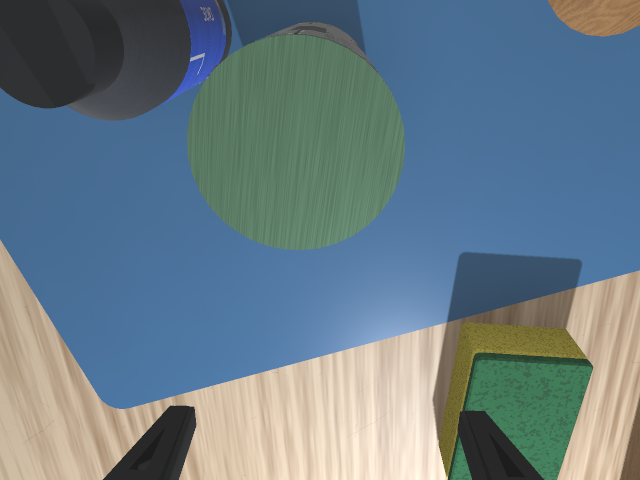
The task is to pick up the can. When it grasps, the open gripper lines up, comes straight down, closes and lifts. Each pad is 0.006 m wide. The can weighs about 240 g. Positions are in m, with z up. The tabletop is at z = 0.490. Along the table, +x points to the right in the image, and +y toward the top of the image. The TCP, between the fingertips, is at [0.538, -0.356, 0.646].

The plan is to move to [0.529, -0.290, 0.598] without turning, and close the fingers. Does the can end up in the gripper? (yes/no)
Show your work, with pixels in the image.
Open fingertips: [185, 118] and [415, 120]
Their height above the table: 0.108 m
Way in: clear.
The fingers overlap it by 0.026 m from their tips.
Width at the pads: 0.052 m
Once gripped, the pads press on it head-on.
Weight: about 240 g
Center of mass: [307, 105], 0.003 m horizontally from the middle of where it's gripped
The pads can hold that.
Answer: yes
